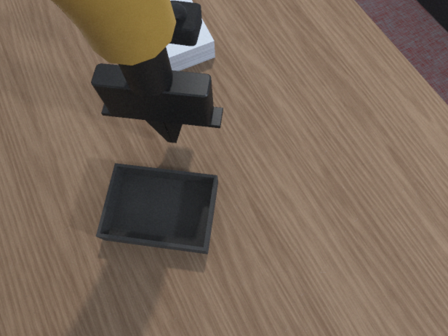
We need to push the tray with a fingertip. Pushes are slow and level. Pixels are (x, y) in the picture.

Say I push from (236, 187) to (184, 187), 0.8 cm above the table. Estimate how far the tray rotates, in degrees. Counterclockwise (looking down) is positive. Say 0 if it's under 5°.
15
